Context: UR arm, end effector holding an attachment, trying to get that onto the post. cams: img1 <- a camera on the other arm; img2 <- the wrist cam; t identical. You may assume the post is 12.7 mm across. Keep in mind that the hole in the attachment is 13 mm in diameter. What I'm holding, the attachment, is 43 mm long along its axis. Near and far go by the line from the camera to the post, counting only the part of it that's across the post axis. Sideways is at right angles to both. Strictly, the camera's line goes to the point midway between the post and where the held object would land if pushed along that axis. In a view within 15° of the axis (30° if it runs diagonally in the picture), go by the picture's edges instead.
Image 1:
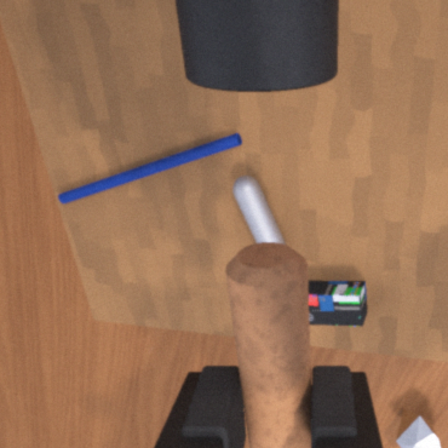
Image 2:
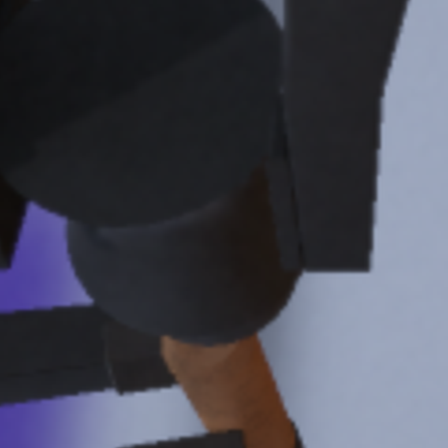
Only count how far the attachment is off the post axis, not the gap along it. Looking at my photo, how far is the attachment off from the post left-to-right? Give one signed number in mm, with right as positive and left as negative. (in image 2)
+4.5 mm
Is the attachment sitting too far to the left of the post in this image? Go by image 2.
No
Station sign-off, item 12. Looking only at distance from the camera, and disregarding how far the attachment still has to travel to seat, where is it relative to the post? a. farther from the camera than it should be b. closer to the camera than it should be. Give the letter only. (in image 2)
b
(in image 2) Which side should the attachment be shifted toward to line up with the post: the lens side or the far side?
the far side
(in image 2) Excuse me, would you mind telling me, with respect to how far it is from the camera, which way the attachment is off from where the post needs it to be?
Too near the camera
